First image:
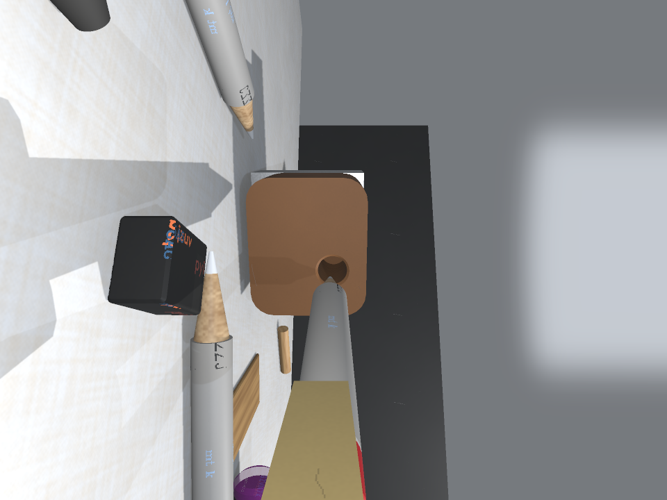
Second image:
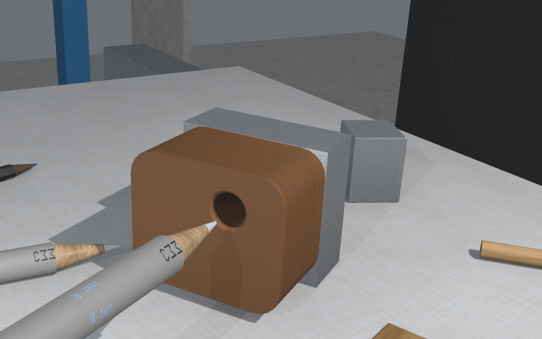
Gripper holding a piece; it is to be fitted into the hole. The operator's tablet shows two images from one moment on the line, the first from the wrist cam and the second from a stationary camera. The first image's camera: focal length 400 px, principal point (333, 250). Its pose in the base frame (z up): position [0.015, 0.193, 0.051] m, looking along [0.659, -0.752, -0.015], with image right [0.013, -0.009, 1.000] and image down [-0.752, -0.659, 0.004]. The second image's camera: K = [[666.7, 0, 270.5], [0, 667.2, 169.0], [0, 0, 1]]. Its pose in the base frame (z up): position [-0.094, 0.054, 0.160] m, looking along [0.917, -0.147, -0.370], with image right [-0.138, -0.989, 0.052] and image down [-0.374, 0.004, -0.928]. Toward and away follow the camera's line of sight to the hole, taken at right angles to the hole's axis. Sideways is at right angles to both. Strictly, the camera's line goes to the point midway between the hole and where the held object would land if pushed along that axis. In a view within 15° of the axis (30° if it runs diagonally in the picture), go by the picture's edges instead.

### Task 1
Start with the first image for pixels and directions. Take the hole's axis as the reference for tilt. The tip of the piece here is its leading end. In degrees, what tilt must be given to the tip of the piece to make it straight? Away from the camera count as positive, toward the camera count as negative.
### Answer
-2°
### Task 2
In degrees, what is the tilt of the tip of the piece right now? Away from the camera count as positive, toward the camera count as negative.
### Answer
+2°
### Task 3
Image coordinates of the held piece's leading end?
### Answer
(330, 277)
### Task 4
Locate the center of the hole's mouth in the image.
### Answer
(332, 270)
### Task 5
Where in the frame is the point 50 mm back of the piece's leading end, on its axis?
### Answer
(329, 317)
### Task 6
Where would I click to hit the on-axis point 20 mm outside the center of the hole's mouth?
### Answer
(331, 283)
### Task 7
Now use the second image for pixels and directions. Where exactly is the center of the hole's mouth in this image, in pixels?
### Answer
(227, 211)
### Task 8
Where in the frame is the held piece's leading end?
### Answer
(215, 222)
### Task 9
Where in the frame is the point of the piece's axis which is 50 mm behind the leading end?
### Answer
(129, 279)
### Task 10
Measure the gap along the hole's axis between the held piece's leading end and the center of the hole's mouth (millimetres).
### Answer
9.9 mm
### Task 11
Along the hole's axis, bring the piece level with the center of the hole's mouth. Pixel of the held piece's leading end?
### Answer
(228, 213)
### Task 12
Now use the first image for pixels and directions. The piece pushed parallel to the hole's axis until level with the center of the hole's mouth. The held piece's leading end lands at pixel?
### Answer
(330, 271)
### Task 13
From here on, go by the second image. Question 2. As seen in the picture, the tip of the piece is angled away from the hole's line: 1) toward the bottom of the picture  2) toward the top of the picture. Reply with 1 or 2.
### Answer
1
